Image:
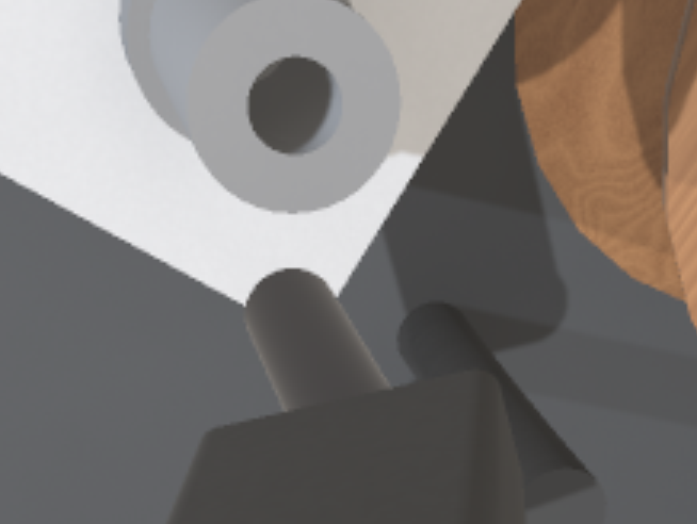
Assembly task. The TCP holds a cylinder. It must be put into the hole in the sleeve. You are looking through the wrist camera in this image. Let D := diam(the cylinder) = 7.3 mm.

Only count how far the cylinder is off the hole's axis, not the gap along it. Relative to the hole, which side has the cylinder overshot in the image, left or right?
Left
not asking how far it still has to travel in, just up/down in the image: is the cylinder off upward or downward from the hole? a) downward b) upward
a
